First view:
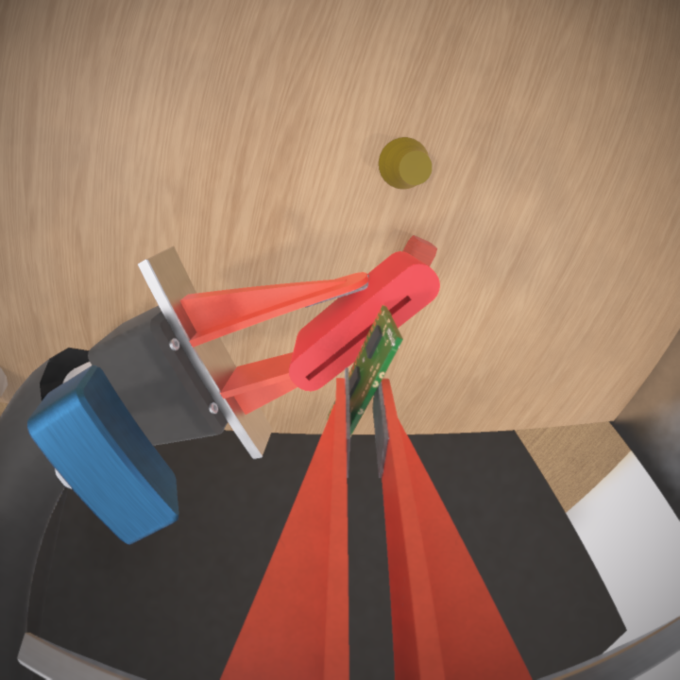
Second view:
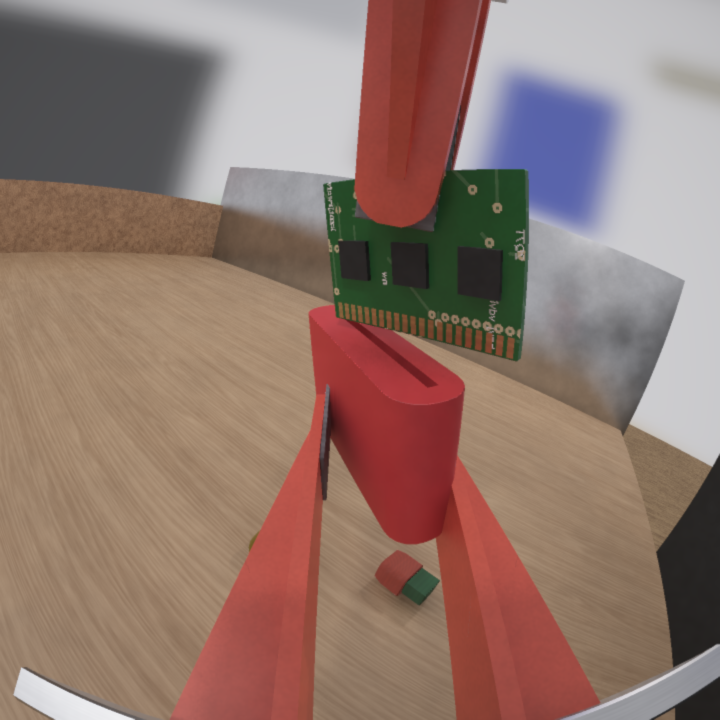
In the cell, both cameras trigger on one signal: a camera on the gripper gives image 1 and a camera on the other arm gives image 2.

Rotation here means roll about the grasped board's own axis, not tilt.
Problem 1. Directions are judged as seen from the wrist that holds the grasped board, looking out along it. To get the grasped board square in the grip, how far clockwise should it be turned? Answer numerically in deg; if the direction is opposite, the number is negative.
-23
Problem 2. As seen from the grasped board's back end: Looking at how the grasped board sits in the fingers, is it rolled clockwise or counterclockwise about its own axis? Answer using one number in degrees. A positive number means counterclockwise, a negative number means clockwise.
-23
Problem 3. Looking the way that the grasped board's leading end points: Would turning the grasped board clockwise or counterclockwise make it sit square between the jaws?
counterclockwise
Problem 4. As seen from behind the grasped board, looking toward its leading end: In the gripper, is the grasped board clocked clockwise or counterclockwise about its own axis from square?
clockwise
